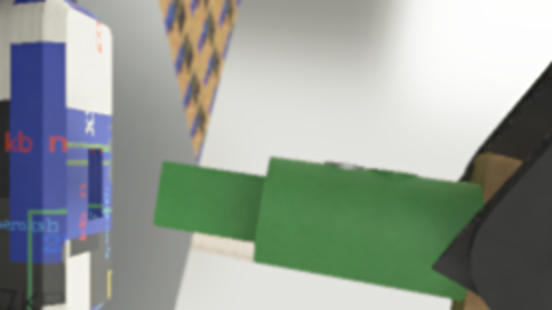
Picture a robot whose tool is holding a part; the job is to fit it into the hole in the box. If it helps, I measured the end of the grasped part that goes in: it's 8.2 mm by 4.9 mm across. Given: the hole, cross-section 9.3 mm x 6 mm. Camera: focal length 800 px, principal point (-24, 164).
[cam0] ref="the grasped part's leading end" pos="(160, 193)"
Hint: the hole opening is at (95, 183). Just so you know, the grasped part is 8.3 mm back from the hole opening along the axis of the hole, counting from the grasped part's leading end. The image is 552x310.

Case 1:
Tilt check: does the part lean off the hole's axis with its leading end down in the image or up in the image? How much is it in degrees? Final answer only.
8° up
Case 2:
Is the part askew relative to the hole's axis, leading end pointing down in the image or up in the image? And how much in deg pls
8° up
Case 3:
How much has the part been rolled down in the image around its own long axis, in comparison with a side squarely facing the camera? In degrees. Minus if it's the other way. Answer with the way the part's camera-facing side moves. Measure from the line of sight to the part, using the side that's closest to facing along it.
1
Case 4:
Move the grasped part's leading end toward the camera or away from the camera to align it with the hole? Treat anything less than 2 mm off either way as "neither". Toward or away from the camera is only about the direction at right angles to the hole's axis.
neither
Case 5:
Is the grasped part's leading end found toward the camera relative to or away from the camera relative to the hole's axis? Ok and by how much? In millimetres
1.0 mm away
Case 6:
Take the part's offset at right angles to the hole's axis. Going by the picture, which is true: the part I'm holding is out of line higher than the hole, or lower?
lower
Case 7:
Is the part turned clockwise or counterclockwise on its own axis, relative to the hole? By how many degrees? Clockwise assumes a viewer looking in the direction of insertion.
2° clockwise
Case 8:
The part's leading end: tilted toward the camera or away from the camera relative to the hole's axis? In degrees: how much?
5° toward
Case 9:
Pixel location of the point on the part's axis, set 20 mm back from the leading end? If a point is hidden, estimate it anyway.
(330, 220)
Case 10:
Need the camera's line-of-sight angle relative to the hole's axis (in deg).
72
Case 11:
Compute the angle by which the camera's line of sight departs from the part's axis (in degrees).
82
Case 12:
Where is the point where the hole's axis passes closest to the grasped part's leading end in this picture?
(158, 184)
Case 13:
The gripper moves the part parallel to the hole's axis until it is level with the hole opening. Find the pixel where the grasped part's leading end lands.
(97, 192)
